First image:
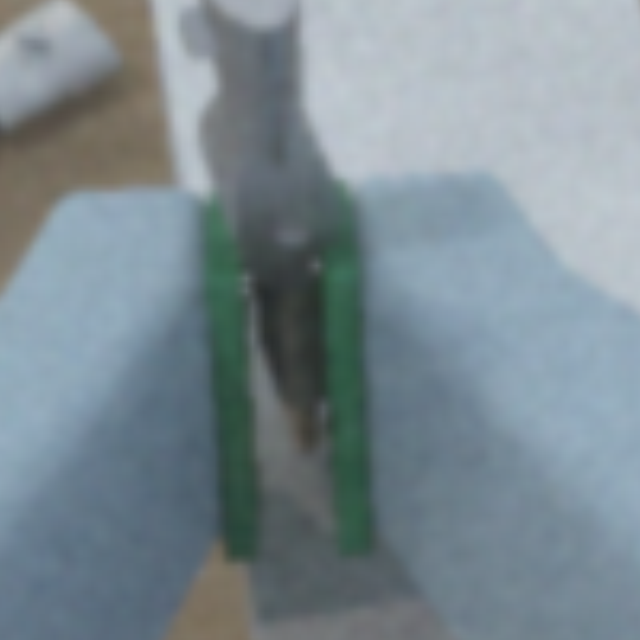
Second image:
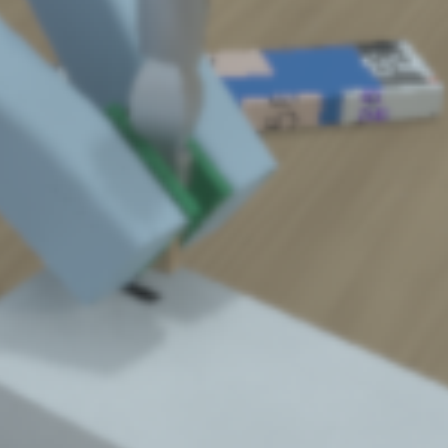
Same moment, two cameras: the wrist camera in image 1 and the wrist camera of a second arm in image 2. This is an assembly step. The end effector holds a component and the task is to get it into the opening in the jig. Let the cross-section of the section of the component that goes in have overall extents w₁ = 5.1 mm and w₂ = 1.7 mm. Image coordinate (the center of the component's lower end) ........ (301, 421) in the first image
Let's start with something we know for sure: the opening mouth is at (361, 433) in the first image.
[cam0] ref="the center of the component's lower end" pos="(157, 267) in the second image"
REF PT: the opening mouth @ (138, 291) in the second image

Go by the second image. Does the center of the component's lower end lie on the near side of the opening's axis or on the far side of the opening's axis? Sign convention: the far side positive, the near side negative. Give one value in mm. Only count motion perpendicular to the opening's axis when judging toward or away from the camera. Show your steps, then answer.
The second image: tip at (157, 267), opening at (138, 291)
The first image: tip at (301, 421), opening at (361, 433)
Let g be the gap along the axis, d the offset away from the second image's camera, and s the offset to the right in the second image
s ≈ 2.2 mm
In the second image it looks 3.2 mm out along the axis: 0.81 g + 0.58 d = 3.2
In the first image it looks 0.9 mm out along the axis: 0.58 g - 0.53 d + 0.61 s = 0.9
Solving: g = 1.9 mm, d = 2.9 mm
Final answer: 2.9
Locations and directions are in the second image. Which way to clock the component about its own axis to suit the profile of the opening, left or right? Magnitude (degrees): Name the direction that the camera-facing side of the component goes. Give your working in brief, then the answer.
Across its tip, its midline runs from (139, 262) to (175, 273)
Matched to the opening, that would run from (141, 260) to (173, 274)
So it's rolled about 9° right
Final answer: left, 9°
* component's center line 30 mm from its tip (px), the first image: (260, 96)
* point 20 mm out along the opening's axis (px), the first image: (350, 220)
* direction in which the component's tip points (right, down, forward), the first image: [0.07, 0.62, 0.78]
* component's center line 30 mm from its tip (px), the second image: (170, 52)
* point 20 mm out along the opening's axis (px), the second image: (148, 155)
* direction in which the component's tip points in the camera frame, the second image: [-0.03, 0.87, 0.49]
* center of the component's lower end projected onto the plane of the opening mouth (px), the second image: (156, 280)
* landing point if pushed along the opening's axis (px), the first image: (302, 440)
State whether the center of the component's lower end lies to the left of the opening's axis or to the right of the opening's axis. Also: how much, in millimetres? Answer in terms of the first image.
left, 3.6 mm
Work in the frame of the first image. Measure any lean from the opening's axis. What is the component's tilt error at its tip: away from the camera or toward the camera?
The tip is off by 2° away from the camera.
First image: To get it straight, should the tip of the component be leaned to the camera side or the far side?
Lean it 2° to the camera side.
